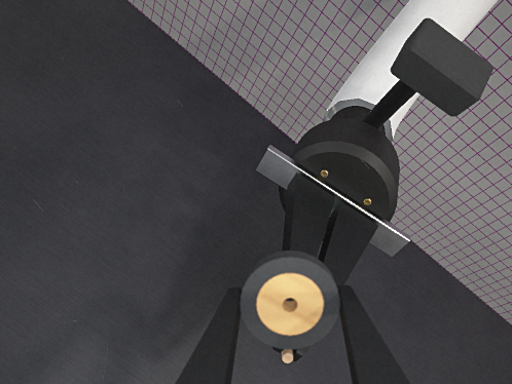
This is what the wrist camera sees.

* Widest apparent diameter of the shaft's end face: 11 px
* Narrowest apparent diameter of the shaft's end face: 10 px
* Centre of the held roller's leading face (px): (289, 294)
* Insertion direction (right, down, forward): [-0.07, -0.23, 0.97]
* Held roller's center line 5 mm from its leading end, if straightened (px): (290, 299)
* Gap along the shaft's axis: 8.0 mm
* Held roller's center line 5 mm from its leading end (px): (289, 299)
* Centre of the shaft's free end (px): (287, 358)
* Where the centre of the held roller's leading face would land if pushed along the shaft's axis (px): (288, 287)
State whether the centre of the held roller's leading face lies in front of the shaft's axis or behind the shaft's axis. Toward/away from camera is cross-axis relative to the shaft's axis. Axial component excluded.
In front
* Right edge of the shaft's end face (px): (293, 357)
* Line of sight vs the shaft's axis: 30 deg
